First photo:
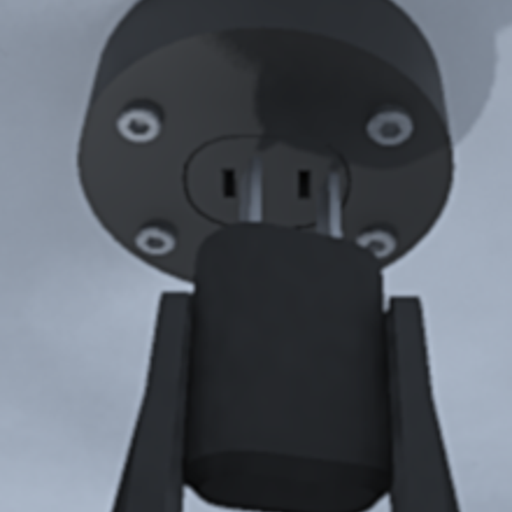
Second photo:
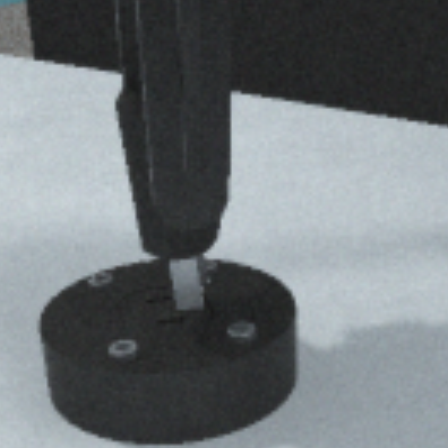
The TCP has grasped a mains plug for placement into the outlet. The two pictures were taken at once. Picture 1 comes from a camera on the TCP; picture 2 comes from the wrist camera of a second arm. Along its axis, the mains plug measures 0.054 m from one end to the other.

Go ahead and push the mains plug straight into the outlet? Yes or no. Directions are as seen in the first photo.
No. Tilt the mains plug's back end 4.8° towards the camera, pivoting on its leading end. Turn it 17.6° counterclockwise, as seen from its back end. Move the mains plug 3.7 mm left and 6.8 mm away from the camera. Then push it straight in.
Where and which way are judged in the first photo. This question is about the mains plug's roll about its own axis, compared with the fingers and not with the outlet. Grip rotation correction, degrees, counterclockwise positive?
+17.7°
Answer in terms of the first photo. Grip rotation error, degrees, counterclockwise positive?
-17.7°
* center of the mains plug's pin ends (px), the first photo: x=289, y=175
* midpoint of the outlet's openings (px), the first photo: x=266, y=184
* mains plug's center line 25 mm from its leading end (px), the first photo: x=289, y=307
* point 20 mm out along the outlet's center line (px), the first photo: x=263, y=276
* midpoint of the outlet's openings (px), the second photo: x=165, y=310
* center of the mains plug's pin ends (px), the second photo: x=193, y=296
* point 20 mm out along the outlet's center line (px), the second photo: x=158, y=235
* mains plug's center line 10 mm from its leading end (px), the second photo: x=187, y=259
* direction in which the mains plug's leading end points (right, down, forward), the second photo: [0.13, 0.87, 0.48]
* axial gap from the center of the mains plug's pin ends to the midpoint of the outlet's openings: 4.5 mm
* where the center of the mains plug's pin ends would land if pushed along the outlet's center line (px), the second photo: x=194, y=312
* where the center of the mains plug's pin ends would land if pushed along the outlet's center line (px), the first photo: x=289, y=155
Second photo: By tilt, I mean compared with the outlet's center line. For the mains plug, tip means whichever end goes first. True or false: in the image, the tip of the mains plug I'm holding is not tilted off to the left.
True
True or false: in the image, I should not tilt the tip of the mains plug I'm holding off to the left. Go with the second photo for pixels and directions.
False
